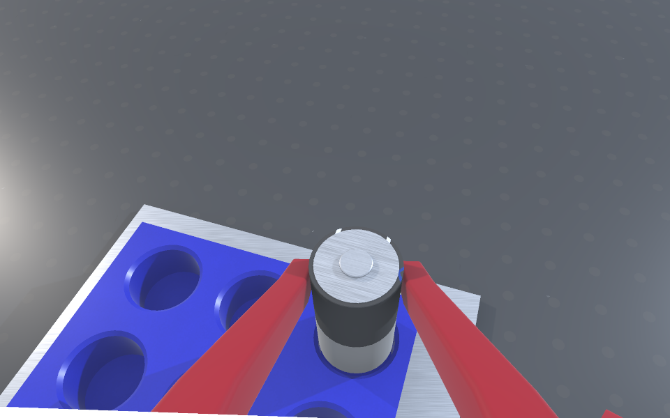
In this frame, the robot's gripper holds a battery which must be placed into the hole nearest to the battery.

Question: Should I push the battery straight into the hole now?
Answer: Yes. It's lined up and straight, so guide it straight in.
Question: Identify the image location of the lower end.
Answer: (355, 336)
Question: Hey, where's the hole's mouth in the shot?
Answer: (356, 336)
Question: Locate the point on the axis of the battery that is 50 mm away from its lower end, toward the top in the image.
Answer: (356, 280)
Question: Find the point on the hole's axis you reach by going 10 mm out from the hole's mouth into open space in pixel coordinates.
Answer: (356, 326)
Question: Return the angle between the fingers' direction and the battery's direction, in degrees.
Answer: 50.5°
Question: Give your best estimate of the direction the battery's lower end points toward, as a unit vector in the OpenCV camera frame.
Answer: [0.03, 0.62, 0.78]
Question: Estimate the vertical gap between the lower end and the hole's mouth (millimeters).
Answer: 0.2 mm
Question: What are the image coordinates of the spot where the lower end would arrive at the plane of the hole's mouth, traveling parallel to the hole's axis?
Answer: (355, 337)
